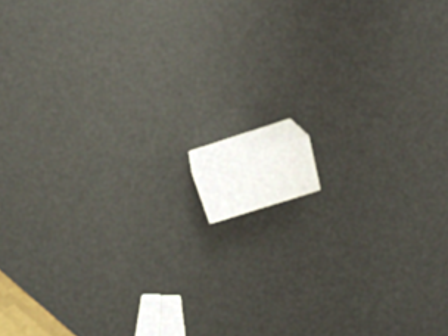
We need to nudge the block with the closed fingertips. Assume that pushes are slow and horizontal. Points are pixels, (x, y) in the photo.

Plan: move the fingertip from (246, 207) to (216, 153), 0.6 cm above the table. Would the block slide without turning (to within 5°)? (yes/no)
no
